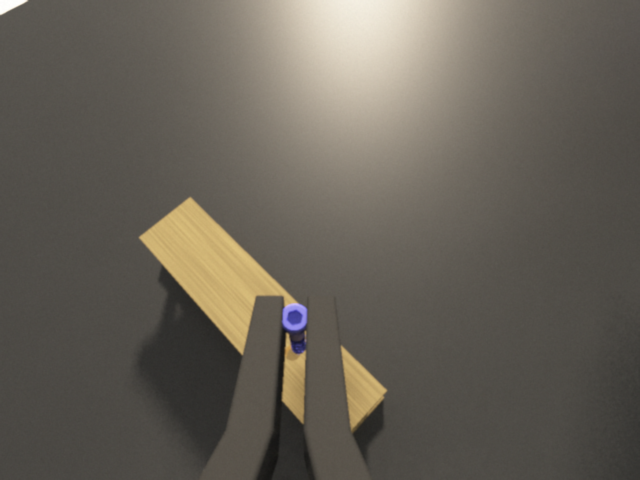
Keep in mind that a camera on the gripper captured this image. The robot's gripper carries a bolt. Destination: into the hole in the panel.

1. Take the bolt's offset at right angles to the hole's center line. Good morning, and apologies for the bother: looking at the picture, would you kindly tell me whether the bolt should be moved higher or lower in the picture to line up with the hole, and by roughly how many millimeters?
Higher, by 2 mm

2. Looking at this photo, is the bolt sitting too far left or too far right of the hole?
It's sitting too far right.

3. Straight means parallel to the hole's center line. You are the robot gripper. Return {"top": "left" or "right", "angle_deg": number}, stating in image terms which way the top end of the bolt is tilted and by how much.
{"top": "right", "angle_deg": 6}

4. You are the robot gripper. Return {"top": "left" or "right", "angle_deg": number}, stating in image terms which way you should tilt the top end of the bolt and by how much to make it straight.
{"top": "left", "angle_deg": 6}

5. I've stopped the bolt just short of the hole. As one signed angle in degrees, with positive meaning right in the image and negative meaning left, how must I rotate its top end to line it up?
-6°
